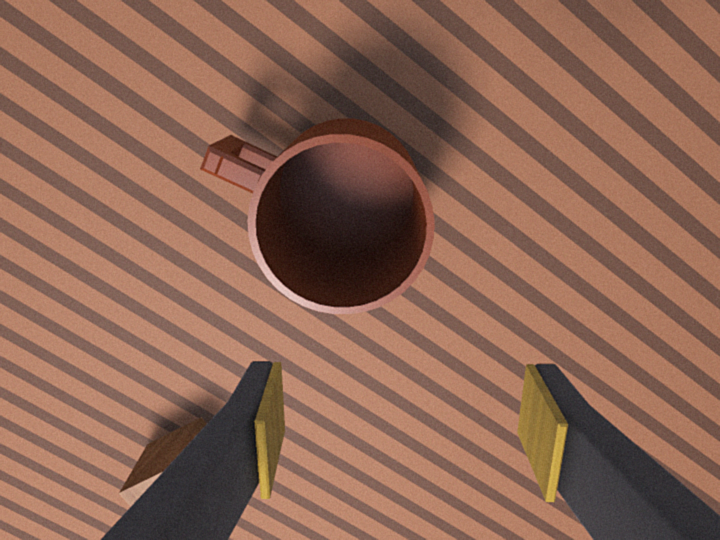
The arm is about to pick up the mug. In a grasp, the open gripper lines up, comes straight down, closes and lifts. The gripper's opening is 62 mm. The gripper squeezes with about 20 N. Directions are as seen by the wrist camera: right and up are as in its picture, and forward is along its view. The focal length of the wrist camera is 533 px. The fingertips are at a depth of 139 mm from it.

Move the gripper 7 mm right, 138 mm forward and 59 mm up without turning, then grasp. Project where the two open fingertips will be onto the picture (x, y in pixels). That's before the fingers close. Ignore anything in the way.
[334, 220] and [453, 221]

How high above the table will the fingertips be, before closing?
39 mm

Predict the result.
It's held firmly, and lifts cleanly.

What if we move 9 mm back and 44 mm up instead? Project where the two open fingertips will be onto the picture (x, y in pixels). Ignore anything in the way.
[279, 227] and [533, 229]

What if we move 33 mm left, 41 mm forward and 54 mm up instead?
[204, 207] and [386, 208]

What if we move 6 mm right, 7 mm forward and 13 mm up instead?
[307, 343] and [533, 345]

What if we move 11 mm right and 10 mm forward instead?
[326, 387] and [547, 389]
